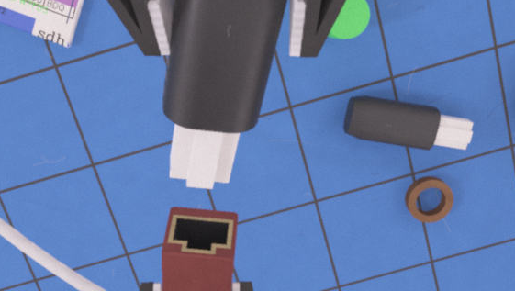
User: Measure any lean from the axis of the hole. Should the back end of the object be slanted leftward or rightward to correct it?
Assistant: It should be slanted leftward.
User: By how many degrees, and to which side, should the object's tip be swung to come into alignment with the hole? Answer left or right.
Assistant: 6.1 degrees, right
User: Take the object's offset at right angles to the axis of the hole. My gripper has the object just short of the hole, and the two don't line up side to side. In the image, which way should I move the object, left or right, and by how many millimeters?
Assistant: Right, 1.1 mm
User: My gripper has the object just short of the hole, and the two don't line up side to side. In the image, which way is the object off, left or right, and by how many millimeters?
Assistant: Left, 1.1 mm
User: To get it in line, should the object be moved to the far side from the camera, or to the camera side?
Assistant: To the far side from the camera, 4.7 mm.
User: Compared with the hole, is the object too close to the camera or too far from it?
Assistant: Too close
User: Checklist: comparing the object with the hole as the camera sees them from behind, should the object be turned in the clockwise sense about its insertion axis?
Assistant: Yes
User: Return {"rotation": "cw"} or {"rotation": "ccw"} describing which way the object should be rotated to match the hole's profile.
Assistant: {"rotation": "cw"}
